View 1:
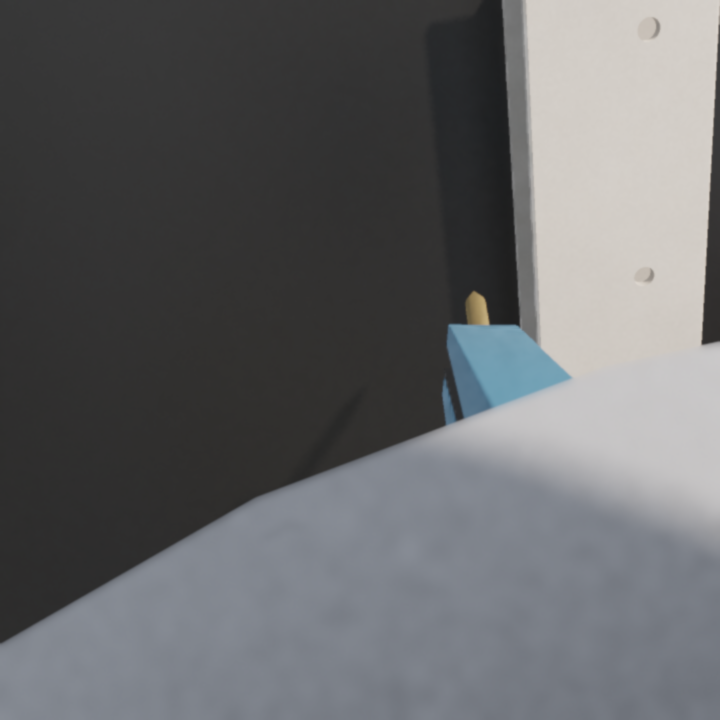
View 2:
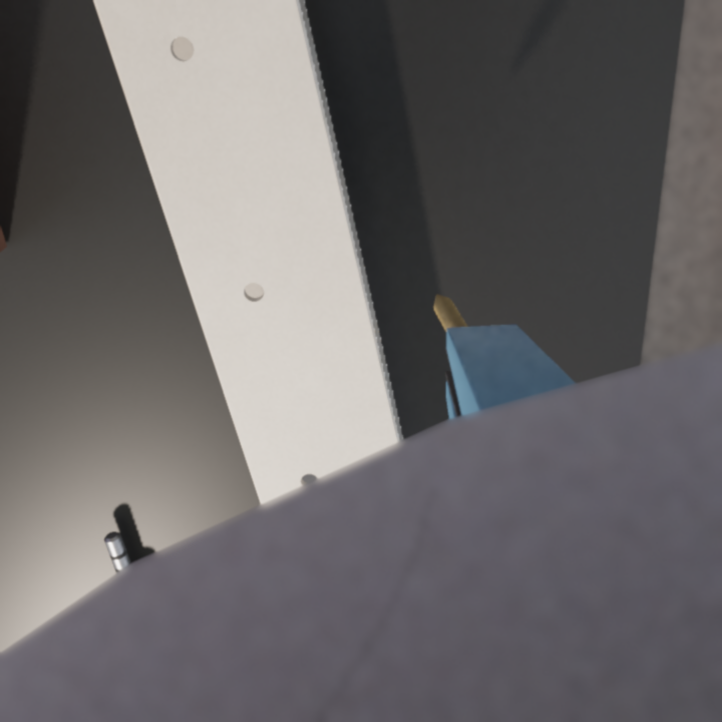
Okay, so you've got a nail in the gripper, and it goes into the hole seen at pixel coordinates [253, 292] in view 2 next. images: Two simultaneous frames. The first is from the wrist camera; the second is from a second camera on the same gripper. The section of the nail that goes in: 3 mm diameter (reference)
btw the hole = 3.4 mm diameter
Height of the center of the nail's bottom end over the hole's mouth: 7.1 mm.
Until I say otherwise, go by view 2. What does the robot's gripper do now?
Tilt the nail's tail end 5.6° left, pivoting on its leading end. Move the nail 29 mm left and 2 mm away from the camera. Then guide it straight in.

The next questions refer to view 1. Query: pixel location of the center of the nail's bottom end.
(473, 292)

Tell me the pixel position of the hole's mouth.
(644, 276)

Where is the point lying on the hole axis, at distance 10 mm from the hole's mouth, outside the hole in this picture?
(666, 299)

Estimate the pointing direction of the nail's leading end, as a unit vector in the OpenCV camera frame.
[0.07, -0.44, 0.89]

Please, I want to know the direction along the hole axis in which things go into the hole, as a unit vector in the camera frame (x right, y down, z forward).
[-0.03, -0.44, 0.90]

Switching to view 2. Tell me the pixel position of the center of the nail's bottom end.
(437, 295)

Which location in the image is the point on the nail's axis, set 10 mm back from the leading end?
(451, 320)

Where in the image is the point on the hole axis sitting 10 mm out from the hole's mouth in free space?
(247, 316)

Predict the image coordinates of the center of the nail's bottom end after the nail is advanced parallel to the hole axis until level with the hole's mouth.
(432, 279)

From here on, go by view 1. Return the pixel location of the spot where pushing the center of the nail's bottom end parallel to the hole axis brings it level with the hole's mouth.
(467, 276)
